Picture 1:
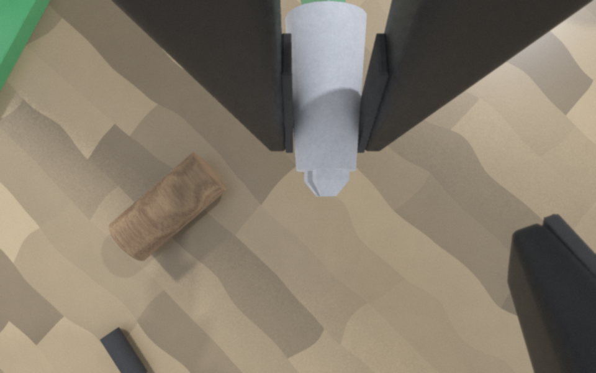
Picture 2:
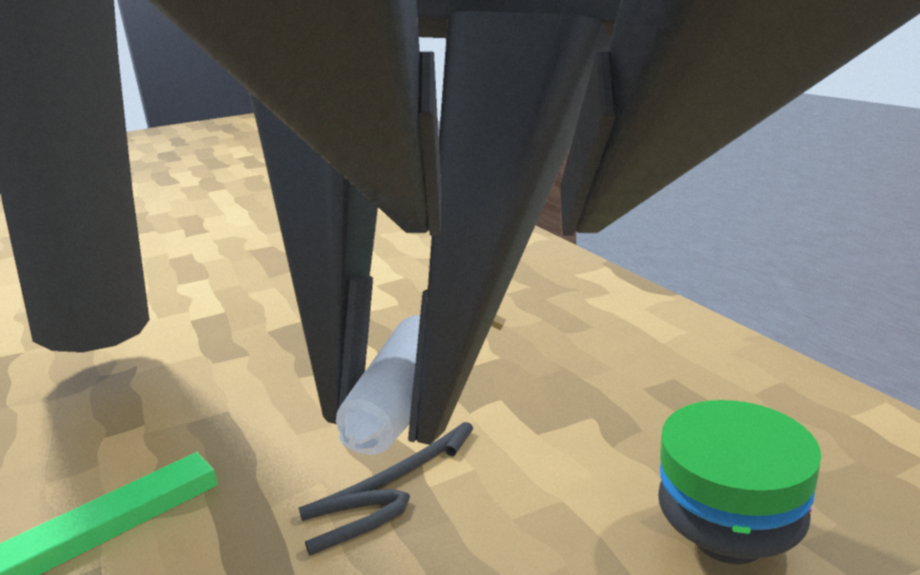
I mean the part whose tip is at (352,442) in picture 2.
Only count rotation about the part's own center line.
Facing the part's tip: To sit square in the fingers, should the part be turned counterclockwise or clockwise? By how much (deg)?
Counterclockwise, 19.4 deg
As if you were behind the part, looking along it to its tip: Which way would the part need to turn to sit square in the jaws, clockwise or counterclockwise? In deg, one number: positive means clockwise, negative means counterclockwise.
19.4
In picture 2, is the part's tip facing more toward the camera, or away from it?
Toward
